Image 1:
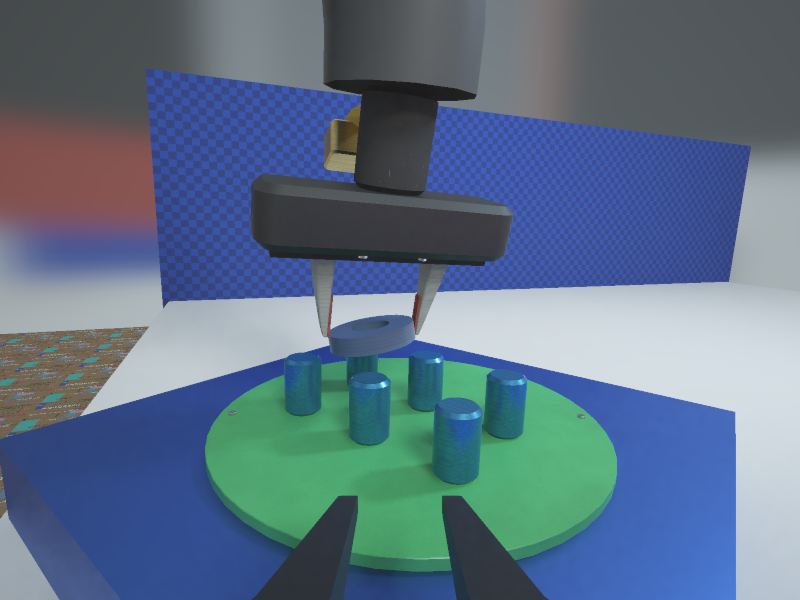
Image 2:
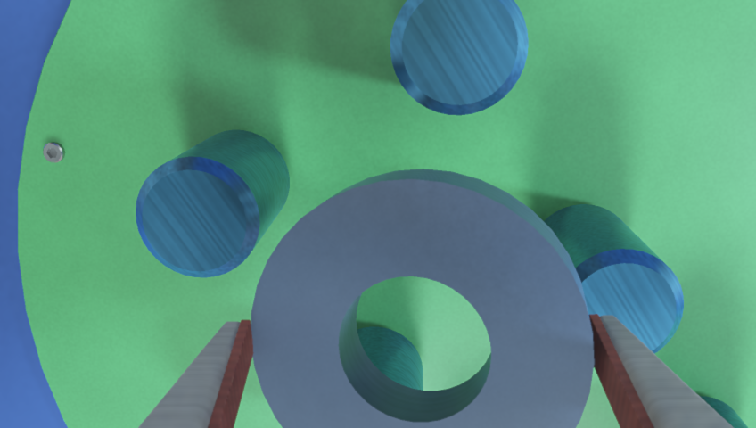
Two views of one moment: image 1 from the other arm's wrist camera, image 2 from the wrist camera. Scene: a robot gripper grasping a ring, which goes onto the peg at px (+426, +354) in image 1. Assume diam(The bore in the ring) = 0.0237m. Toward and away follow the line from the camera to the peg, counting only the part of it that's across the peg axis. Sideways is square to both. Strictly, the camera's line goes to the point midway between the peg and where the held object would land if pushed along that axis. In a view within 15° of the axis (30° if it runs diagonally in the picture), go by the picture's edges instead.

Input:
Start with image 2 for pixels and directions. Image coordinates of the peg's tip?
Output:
(622, 312)
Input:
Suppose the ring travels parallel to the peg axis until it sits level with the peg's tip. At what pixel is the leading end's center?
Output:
(423, 302)
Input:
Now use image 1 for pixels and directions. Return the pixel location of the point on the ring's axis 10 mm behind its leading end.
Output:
(370, 327)
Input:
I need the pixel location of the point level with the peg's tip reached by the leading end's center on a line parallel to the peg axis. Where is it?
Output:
(373, 358)
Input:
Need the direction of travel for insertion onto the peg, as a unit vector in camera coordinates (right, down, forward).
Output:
[-0.03, 0.98, 0.18]
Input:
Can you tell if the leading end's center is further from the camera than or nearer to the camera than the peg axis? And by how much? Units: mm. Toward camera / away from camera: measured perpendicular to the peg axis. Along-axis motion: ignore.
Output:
Nearer, 11 mm
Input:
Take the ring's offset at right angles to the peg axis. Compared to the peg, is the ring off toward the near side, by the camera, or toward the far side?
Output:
Toward the near side, 11 mm.
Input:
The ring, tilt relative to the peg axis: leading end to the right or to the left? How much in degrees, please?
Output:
Right, 10°
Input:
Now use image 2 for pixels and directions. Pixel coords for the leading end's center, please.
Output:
(424, 325)
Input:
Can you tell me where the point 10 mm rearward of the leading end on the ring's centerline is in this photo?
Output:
(414, 347)
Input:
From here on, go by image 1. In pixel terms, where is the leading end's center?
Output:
(373, 343)
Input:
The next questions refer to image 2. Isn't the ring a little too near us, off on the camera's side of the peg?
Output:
Yes
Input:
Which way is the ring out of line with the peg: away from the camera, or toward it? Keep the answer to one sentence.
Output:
It is out of line toward the camera.
